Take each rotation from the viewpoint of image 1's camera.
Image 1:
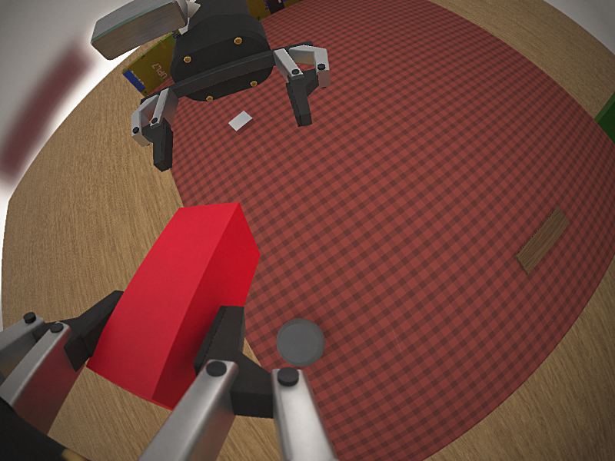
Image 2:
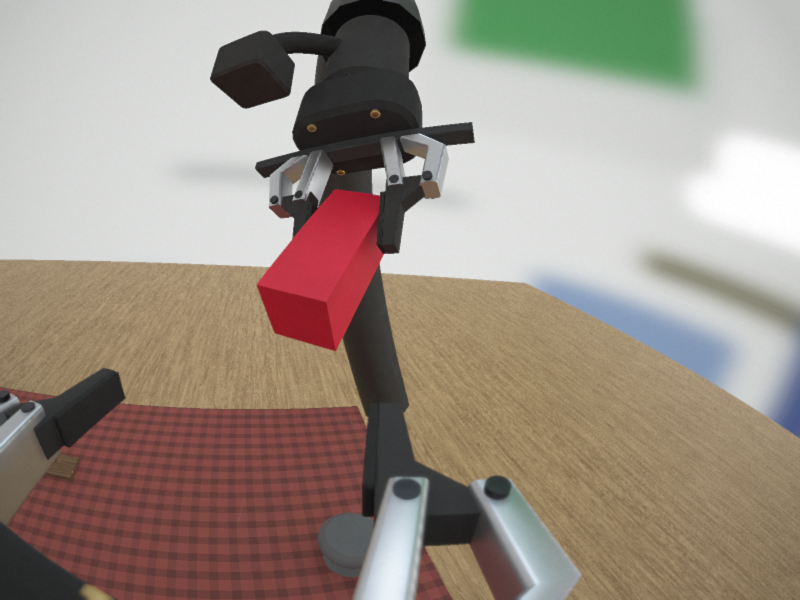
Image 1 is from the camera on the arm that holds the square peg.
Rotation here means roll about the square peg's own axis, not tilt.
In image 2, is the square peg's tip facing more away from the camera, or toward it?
toward

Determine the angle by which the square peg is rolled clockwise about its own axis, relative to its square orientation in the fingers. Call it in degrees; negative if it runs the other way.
-13.4
